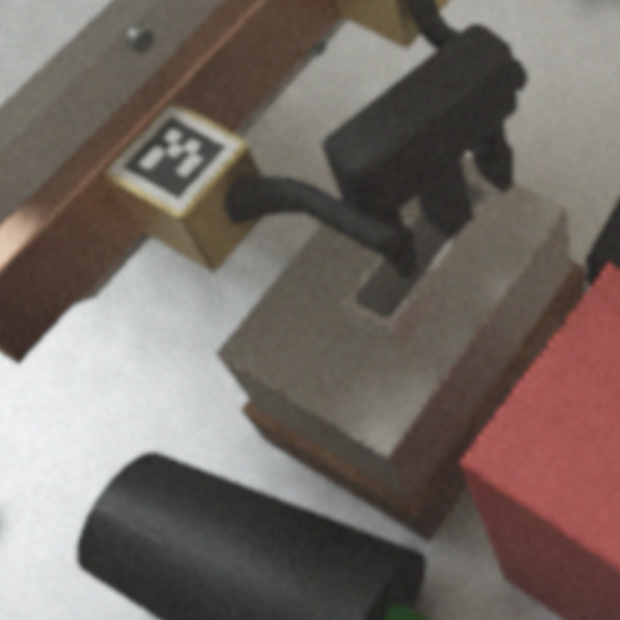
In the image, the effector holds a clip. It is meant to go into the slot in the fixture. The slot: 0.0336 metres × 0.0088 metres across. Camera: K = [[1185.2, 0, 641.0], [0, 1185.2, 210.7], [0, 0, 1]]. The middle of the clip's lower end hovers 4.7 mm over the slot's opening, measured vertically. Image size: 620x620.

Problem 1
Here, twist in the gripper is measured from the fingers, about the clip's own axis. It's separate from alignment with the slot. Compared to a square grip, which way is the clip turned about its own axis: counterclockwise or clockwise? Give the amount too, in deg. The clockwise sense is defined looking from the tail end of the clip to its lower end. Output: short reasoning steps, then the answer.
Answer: Across its lower end, its midline runs from (393,267) to (501,174)
Square in the fingers, that would run from (405,276) to (489,166)
So it's rolled about 12° clockwise
Final answer: Clockwise, 12°

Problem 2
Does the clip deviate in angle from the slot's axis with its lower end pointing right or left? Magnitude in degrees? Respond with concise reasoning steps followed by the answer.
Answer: Lower end at (448,219)
30 mm back along its center line: (428,134)
If it were straight, that would be at (427,135)
The difference has a component of 1.8 px right
At about 5.76 px/mm, that's 1.8 / 5.76 = 0.3 mm
Its tail end leans asin(0.3 / 30) = 1° that way, so its lower end points left
Final answer: Left, 1°

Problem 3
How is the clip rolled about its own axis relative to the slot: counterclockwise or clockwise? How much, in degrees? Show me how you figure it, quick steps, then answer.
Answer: Across its lower end, its midline runs from (393,267) to (501,174)
Matched to the slot, that would run from (405,276) to (489,166)
So it's rolled about 12° clockwise
Final answer: Clockwise, 12°

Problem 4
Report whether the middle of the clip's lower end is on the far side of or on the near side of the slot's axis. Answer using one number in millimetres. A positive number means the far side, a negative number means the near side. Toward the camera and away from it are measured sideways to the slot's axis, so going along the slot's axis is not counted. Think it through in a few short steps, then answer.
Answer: Lower end at (448,219), slot at (420,244)
Gap along the axis ≈ 4.7 mm
Pushed straight in, it lands at (451,231)
Its miss has a component of 4.4 px to the far side
Scale that way ≈ 4.33 px/mm
Offset = 4.4 / 4.33 = 1.0 mm
Final answer: 1.0

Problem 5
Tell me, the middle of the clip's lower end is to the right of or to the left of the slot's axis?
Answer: Right

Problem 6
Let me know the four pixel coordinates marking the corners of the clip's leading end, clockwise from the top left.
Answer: (380,255), (488,163), (514,184), (406,279)

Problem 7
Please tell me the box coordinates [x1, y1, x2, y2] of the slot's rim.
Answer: [351, 173, 485, 320]

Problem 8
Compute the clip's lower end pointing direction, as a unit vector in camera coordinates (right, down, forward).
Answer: [-0.02, 0.50, 0.86]

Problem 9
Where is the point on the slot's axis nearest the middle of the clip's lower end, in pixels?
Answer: (416,232)
